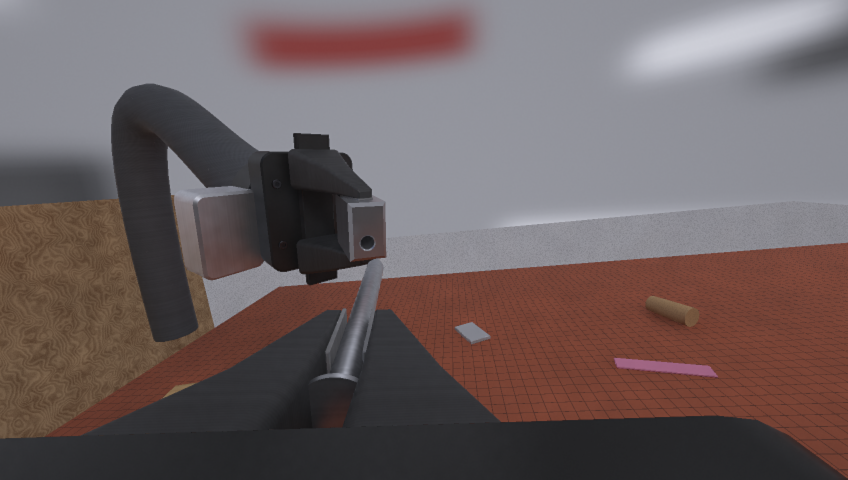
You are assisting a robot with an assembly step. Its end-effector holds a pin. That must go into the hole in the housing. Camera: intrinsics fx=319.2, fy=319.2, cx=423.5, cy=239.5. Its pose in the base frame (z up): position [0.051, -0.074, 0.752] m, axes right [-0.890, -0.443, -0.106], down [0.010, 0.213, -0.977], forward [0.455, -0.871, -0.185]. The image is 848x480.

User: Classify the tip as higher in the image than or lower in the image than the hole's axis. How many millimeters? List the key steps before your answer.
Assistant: Tip at (377, 259), hole at (367, 243)
Gap along the axis ≈ 21.0 mm
Pushed straight in, it lands at (365, 245)
Its miss has a component of 1.8 px down in the image
Scale that way ≈ 2.15 px/mm
Offset = 1.8 / 2.15 = 0.8 mm
Answer: lower, 0.8 mm

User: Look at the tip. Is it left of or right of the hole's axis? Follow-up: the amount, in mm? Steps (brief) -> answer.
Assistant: Tip at (377, 259), hole at (367, 243)
Gap along the axis ≈ 21.0 mm
Pushed straight in, it lands at (365, 245)
Its miss has a component of 2.7 px left
Scale that way ≈ 2.23 px/mm
Offset = 2.7 / 2.23 = 1.2 mm
Answer: left, 1.2 mm

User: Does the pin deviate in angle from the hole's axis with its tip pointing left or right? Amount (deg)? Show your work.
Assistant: Tip at (377, 259)
50 mm back along its center line: (359, 326)
If it were straight, that would be at (430, 320)
The difference has a component of 69.0 px left
At about 4.01 px/mm, that's 69.0 / 4.01 = 17.2 mm
Its tail end leans asin(17.2 / 50) = 20° that way, so its tip points right
Answer: right, 20 degrees

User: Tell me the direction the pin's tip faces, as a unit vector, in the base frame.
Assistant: [0.48, -0.87, 0.08]

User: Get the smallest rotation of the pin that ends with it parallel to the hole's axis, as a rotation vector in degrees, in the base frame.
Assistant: [-3, 0, 20]
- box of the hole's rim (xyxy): [360, 236, 374, 249]
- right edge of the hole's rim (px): (374, 242)
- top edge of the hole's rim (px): (367, 236)
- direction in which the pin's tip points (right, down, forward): [-0.05, -0.26, 0.96]
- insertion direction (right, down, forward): [-0.39, -0.25, 0.88]
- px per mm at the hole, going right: 2.2
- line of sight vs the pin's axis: 19 degrees
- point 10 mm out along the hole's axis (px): (373, 249)
